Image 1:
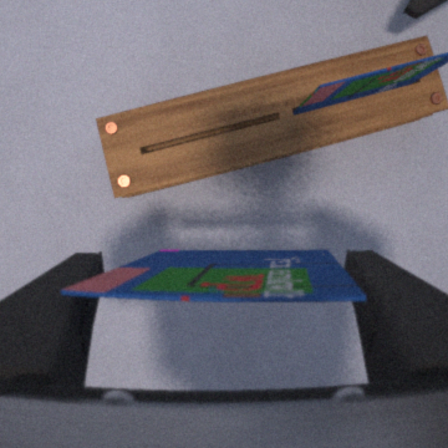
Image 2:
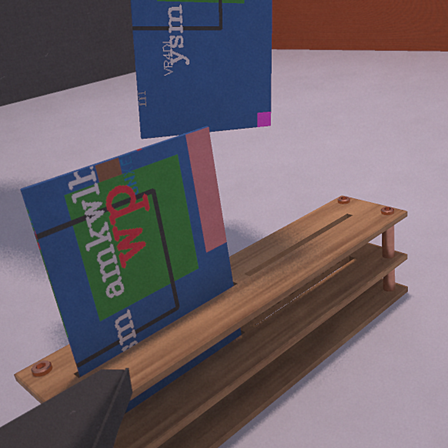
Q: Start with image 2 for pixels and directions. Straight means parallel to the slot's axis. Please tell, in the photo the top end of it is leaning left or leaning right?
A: right
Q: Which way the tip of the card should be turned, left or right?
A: It should be turned to the right.
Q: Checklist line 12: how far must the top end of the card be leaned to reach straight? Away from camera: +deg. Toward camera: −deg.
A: -3°
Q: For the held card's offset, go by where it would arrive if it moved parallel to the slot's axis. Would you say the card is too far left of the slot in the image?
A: Yes
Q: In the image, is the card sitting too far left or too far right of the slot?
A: Left
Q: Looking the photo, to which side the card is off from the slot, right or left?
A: Left
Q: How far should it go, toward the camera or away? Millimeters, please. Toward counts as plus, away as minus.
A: +32.6 mm
